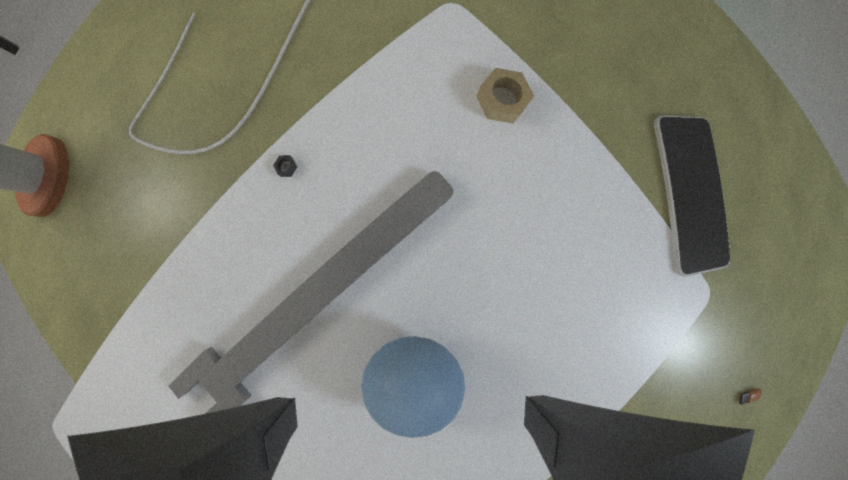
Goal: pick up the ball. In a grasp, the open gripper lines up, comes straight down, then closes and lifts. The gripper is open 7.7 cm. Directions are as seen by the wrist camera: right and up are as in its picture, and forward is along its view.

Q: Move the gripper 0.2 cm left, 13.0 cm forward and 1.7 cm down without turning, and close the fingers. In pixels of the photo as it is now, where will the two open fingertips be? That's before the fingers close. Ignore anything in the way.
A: [355, 355] and [472, 354]

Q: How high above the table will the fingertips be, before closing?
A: 5.1 cm

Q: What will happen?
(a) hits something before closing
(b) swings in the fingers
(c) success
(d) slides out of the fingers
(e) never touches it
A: d

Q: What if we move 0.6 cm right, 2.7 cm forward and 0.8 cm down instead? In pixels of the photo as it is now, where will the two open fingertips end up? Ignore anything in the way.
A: [331, 404] and [520, 400]

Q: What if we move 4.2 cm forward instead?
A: [325, 373] and [501, 371]
